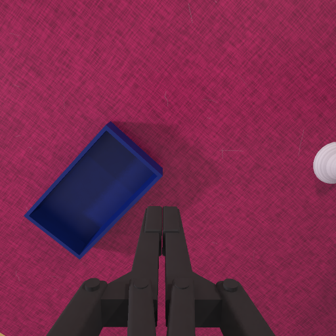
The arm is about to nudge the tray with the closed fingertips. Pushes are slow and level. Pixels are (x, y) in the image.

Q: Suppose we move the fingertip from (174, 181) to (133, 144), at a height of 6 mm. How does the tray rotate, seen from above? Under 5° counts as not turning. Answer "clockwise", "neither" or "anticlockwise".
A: anticlockwise
